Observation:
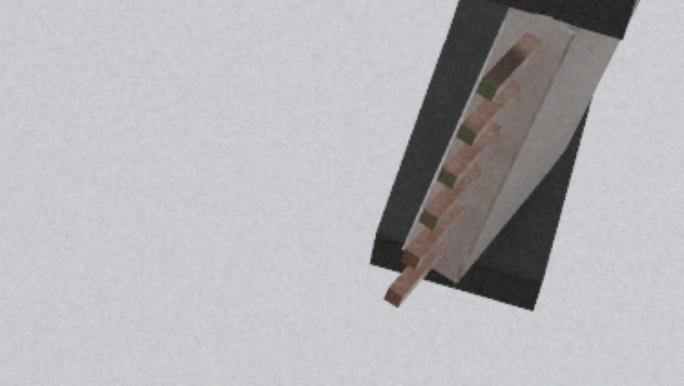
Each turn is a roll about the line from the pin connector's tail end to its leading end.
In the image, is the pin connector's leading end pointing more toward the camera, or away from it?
Toward
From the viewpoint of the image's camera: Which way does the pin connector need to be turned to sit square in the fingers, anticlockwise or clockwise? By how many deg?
Anticlockwise, 4 degrees
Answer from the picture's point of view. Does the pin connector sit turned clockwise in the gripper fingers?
Yes
